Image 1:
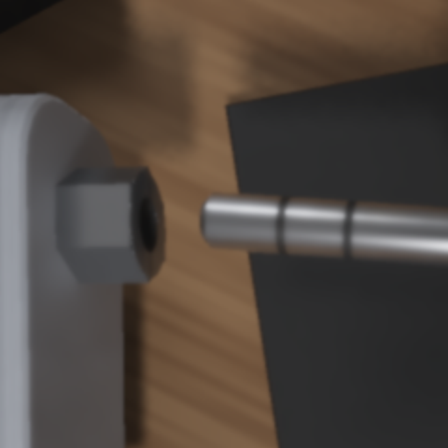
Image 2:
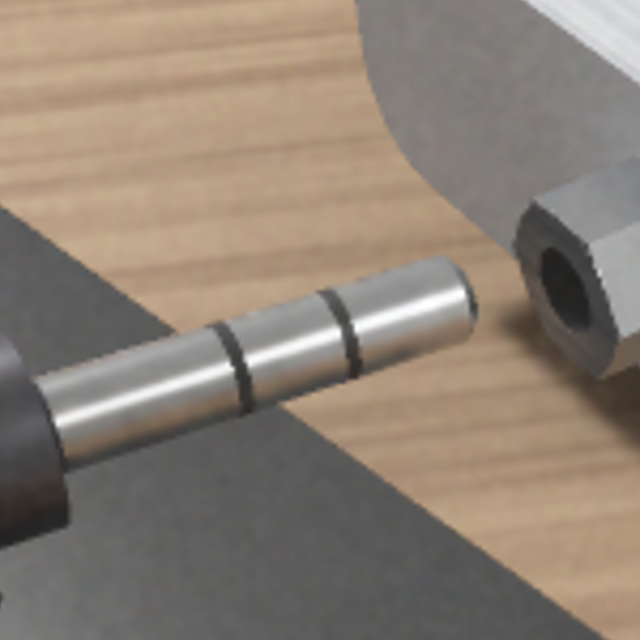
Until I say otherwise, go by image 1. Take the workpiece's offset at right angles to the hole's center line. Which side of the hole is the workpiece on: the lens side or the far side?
the lens side
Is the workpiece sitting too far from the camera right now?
No
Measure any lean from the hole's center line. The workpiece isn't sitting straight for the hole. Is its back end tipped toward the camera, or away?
Toward
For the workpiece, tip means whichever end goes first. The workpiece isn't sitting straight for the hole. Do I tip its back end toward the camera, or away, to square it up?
Away
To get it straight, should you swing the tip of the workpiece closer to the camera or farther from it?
closer
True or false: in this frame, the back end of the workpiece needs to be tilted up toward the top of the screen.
True
